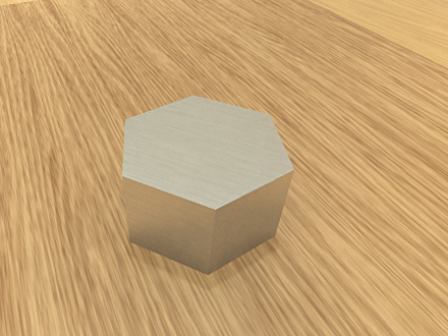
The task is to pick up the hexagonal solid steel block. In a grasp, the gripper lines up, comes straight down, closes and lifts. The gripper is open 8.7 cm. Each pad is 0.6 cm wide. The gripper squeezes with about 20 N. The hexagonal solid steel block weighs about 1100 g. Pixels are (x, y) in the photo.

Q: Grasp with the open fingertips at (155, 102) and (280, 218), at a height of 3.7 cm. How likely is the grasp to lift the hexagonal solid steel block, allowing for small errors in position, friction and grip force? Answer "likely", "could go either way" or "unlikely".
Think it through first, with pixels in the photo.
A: Way in: clear.
The fingers overlap it by 0.3 cm from their tips.
Width at the pads: 6.5 cm
Once gripped, the pads press on it head-on.
Weight: about 1100 g
Center of mass: (200, 177), 0.1 cm horizontally from the middle of where it's gripped
The pads can hold that.
Answer: likely
